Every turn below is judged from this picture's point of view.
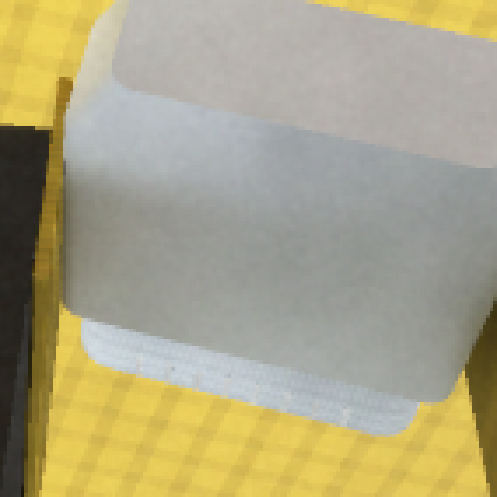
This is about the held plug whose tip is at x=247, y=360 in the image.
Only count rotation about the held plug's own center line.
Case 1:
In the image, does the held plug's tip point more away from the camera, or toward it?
Away
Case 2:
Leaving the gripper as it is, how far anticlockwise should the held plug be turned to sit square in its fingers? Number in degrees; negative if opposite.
10
